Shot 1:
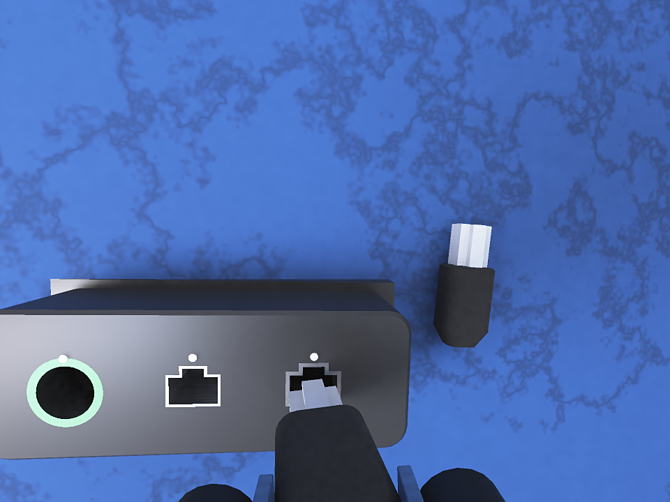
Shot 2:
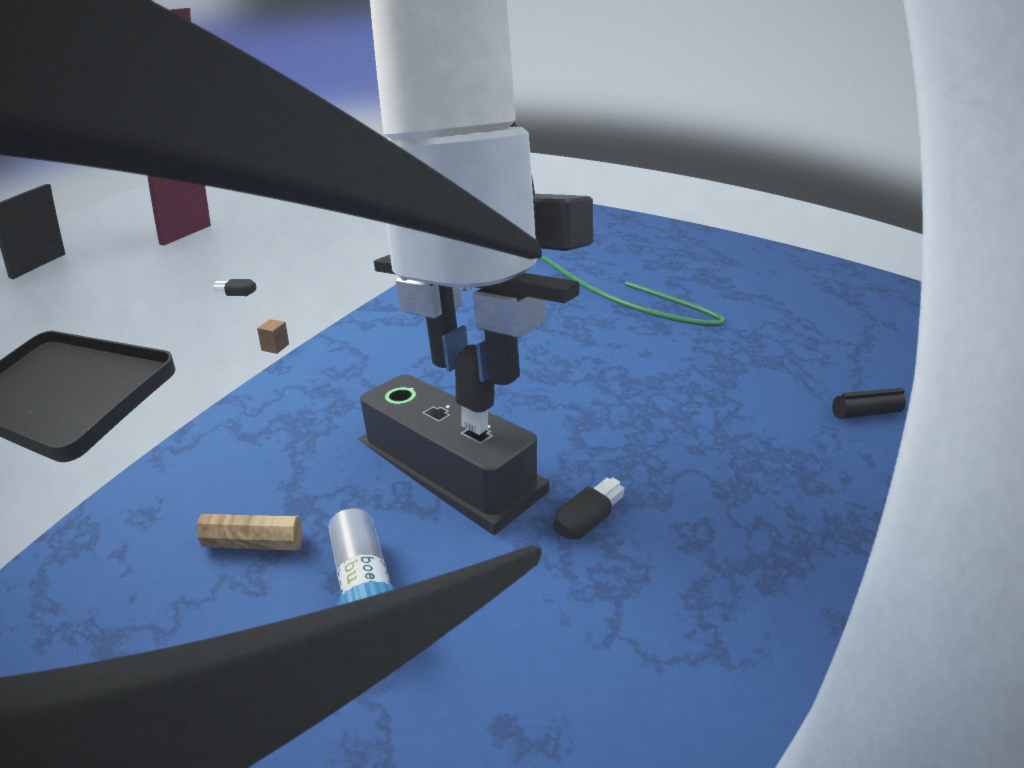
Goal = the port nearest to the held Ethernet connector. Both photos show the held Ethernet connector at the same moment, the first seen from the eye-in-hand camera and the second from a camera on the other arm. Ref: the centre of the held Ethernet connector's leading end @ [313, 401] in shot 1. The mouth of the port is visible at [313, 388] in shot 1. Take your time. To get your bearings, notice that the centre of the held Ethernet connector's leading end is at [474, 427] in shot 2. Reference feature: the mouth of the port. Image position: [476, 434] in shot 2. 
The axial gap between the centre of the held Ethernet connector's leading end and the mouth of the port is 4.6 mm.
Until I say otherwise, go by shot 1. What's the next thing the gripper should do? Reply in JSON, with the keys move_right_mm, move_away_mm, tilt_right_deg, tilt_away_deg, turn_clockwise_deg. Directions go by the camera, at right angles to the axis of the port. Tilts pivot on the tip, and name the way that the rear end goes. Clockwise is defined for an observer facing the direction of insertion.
{"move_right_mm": 0.3, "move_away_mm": -0.9, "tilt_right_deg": -4, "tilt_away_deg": 0, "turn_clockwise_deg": 4}
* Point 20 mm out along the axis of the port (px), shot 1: [316, 435]
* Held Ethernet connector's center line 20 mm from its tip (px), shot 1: [324, 453]
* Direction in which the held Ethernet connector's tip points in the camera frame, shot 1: [-0.16, -0.07, 0.98]
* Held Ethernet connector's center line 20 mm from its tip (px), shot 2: [474, 393]
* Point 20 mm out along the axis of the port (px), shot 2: [474, 400]
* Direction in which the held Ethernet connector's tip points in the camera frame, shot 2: [-0.04, 0.85, 0.53]
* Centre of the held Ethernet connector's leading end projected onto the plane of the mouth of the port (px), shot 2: [475, 435]
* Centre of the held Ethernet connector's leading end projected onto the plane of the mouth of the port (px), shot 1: [312, 392]
